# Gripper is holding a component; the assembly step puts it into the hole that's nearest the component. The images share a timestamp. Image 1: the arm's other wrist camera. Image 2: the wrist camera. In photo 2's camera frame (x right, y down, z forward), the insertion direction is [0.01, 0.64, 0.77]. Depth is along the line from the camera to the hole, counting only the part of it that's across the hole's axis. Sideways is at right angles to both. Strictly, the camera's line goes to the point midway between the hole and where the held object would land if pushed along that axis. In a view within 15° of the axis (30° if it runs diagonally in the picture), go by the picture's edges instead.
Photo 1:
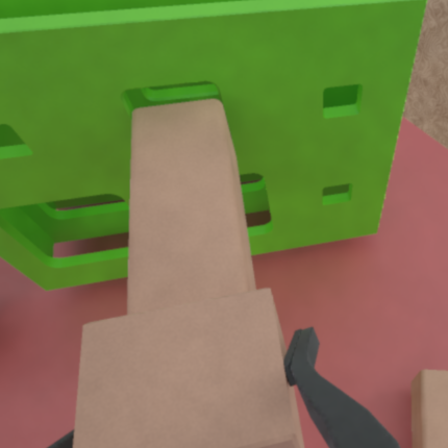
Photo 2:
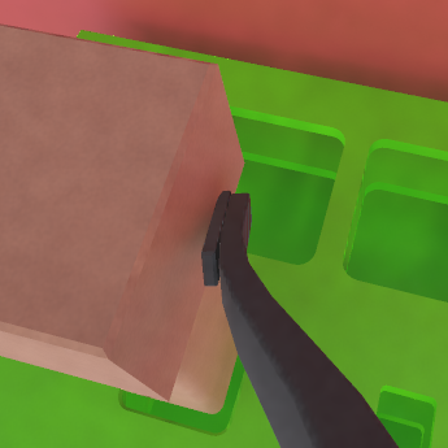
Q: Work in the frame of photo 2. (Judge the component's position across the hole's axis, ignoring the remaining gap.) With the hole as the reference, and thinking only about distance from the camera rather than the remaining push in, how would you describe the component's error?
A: Further from the camera than the target
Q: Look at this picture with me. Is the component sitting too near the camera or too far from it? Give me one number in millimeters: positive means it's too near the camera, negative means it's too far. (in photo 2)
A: -3 mm
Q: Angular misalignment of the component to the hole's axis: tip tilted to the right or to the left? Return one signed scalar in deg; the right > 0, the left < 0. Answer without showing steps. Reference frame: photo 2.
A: 5
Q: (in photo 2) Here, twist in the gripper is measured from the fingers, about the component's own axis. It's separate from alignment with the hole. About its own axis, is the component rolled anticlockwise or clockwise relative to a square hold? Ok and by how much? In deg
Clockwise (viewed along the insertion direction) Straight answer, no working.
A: 16 degrees clockwise
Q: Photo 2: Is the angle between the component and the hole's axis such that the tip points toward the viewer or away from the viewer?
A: away
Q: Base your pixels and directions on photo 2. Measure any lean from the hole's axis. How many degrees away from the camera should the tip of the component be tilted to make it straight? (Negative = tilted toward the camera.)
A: -5°
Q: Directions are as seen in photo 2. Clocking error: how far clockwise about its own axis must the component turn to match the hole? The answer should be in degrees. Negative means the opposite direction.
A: 1
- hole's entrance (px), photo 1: [181, 120]
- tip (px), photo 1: [188, 138]
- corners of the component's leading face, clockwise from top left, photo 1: [129, 109], [220, 97], [237, 162], [159, 174]
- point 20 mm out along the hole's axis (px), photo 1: [184, 158]
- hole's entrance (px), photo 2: [190, 361]
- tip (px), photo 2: [185, 343]
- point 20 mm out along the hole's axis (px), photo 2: [181, 340]
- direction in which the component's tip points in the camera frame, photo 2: [0.04, 0.55, 0.83]
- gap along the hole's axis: 7 mm
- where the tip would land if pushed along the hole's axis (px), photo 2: [188, 351]
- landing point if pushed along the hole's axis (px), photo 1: [187, 125]
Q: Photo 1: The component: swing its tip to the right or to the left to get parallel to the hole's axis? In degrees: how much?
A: 1 degree left
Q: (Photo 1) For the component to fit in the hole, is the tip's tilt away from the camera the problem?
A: Yes
